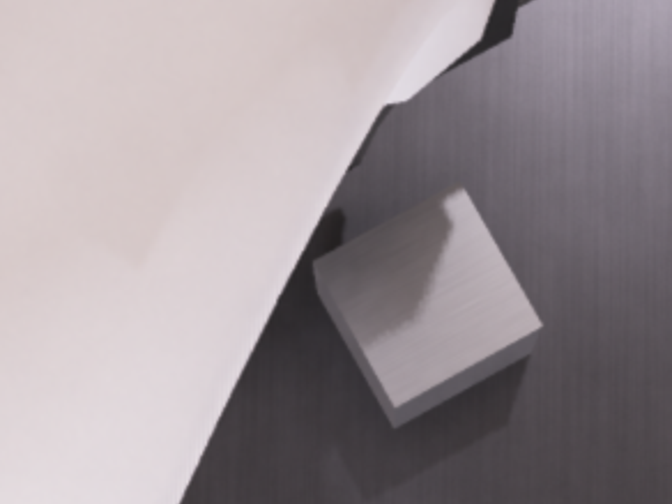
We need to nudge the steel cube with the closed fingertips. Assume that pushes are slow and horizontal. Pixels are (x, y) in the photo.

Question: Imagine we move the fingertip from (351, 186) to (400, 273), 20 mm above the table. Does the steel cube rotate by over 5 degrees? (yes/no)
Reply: no
